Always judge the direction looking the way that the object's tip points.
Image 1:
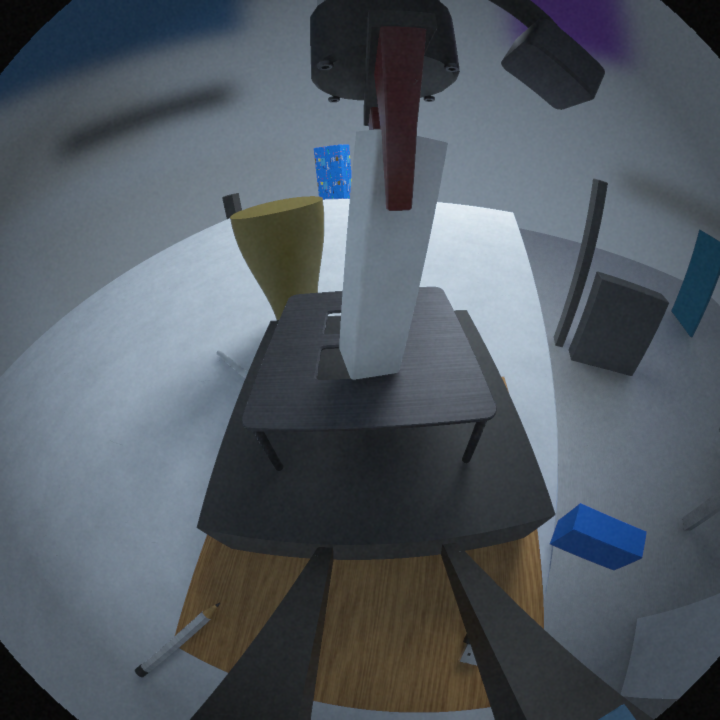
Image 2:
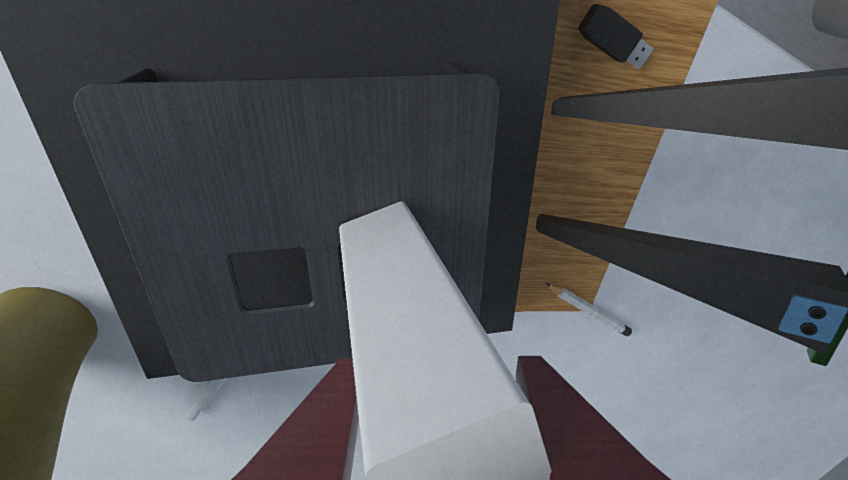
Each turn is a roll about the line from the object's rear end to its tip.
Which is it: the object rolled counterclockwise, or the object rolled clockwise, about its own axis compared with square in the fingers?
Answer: counterclockwise
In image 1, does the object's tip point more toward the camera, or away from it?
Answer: away
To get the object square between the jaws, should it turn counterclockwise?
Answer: no
